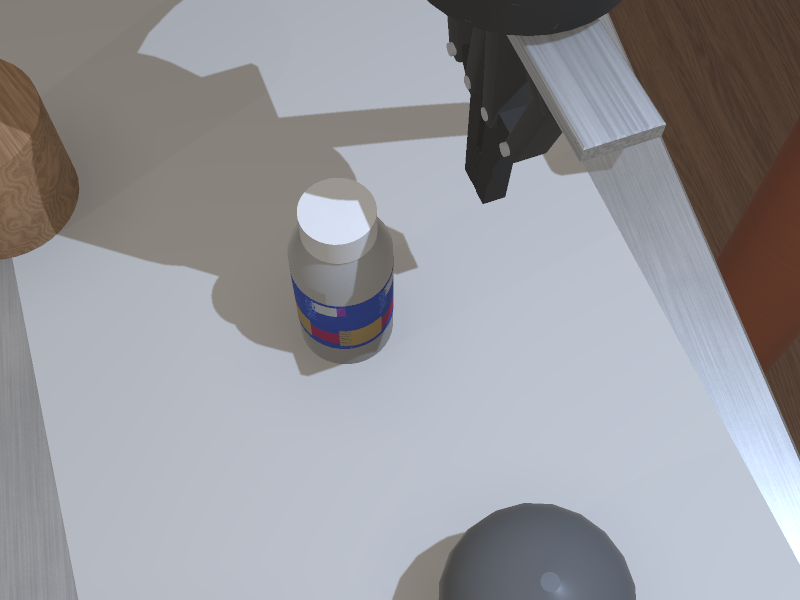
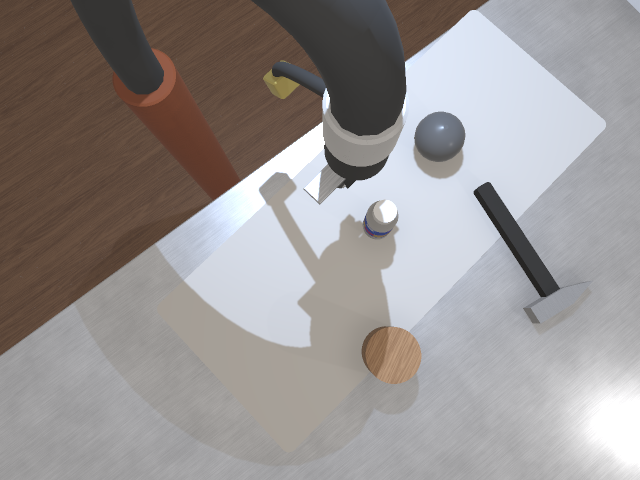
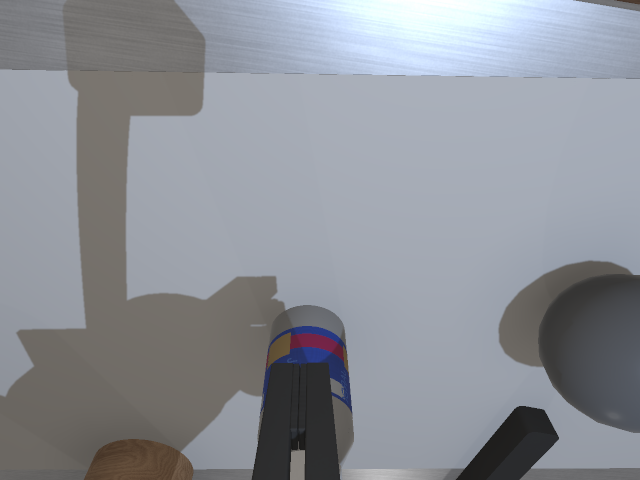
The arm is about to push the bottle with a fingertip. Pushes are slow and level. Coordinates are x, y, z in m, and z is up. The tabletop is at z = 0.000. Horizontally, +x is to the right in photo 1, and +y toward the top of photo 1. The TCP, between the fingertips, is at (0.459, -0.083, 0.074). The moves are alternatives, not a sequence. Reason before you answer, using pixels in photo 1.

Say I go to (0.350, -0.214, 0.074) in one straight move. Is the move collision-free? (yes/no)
Path of the gripper's tip: (485, 182) to (145, 533)
Height above the table: 0.074 m to 0.074 m
Nothing is in the way.
Answer: yes

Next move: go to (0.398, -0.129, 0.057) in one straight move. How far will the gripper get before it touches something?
Path of the gripper's tip: (485, 182) to (317, 313)
Height above the table: 0.074 m to 0.057 m
After 0.038 m, a finger hits the bottle at (383, 232).
Answer: About 0.038 m
